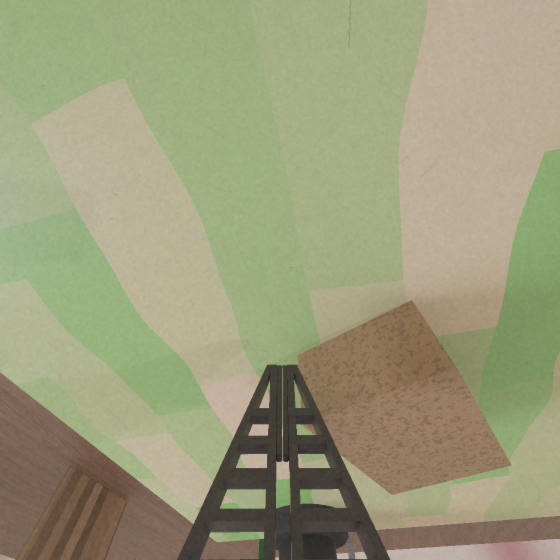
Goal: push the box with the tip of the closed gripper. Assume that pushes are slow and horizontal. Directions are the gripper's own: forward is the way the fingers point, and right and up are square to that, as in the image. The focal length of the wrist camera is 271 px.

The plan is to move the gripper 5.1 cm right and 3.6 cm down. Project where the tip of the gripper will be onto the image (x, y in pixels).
[382, 413]

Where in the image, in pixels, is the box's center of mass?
[400, 408]

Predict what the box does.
It slides along with almost no turn.

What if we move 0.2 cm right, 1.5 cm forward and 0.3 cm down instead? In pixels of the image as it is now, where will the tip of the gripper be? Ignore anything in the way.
[285, 346]

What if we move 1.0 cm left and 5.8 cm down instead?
[263, 435]

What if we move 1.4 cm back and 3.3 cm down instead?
[282, 438]

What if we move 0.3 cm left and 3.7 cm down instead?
[276, 414]
